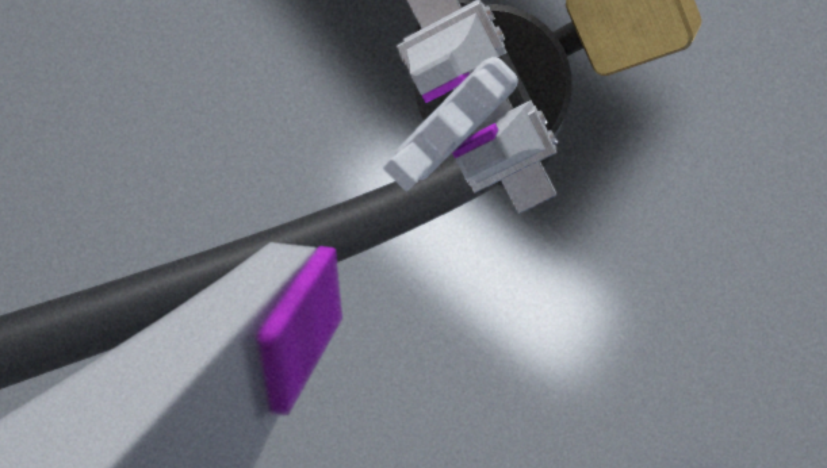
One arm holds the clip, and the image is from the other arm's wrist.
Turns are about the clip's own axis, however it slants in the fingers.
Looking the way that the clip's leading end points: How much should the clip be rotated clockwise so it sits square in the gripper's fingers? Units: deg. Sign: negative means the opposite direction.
-18
